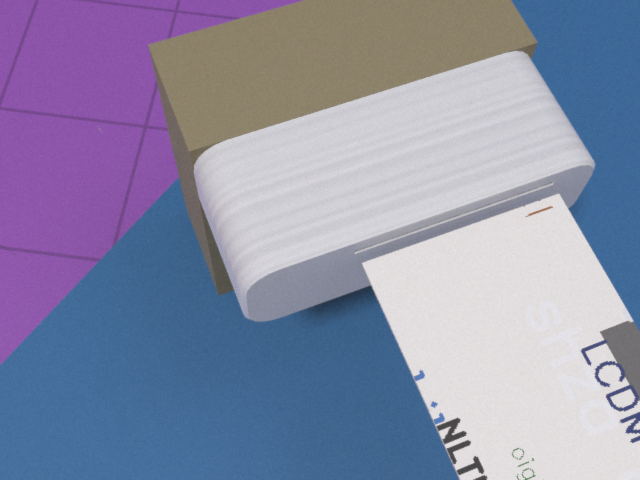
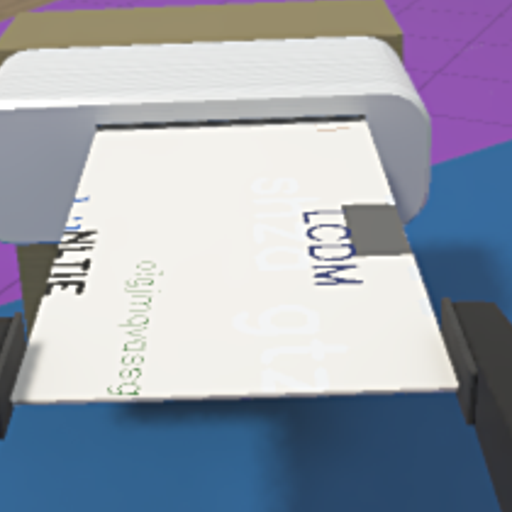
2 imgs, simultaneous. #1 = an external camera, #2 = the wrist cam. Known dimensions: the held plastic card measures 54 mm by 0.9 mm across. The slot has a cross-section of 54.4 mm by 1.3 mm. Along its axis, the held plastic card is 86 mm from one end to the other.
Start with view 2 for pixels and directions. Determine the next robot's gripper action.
It's lined up and straight, so slide it straight in.
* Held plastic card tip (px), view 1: (462, 227)
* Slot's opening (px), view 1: (456, 216)
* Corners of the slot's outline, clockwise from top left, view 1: (359, 249), (550, 182), (549, 185), (359, 251)
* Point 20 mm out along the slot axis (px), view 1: (493, 285)
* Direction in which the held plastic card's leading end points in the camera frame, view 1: [-0.37, -0.84, 0.39]
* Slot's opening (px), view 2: (231, 123)
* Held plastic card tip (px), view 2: (230, 129)
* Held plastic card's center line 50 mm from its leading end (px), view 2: (232, 251)
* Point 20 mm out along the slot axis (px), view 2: (231, 162)
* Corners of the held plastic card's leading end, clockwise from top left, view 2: (102, 132), (359, 122), (359, 127), (103, 136)
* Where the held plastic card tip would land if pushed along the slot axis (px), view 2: (230, 124)
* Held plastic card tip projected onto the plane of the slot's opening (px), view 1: (456, 216)
